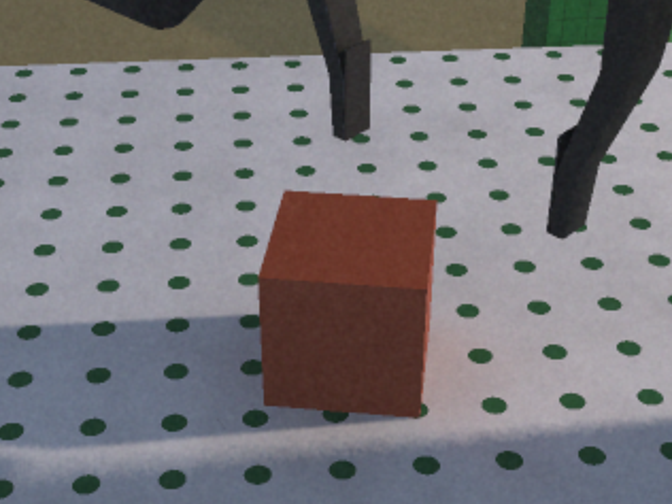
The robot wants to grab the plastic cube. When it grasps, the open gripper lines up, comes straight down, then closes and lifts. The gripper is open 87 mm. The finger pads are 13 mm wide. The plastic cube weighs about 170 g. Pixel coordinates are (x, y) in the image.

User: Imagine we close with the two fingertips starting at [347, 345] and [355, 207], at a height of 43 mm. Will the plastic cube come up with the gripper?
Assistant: Yes
